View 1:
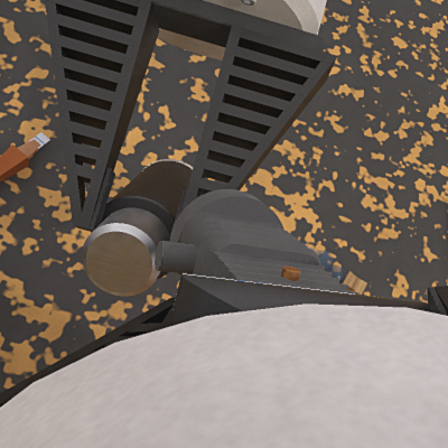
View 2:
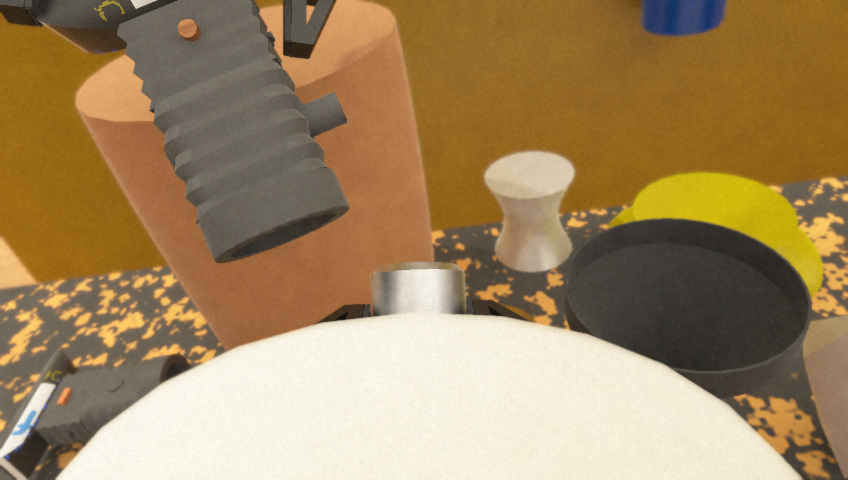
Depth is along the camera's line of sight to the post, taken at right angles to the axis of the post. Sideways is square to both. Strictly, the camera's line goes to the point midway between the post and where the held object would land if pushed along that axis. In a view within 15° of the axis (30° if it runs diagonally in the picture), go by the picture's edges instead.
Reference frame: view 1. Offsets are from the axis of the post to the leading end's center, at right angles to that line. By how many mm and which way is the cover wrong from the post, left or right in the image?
24.0 mm right
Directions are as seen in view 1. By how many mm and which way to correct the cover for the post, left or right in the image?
24.0 mm left
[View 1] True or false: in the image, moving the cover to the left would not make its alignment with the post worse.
True
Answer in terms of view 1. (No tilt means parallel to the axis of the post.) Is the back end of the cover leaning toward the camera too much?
Yes
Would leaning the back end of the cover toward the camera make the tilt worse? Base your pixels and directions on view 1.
Yes
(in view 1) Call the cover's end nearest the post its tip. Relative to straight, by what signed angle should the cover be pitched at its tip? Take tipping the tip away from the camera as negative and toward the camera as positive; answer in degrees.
+13.3°
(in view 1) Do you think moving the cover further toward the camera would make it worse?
Yes
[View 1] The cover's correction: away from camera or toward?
Away from the camera.
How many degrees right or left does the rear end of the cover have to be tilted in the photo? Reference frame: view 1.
18.8° left.
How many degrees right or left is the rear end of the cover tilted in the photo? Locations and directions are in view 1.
18.8° right.
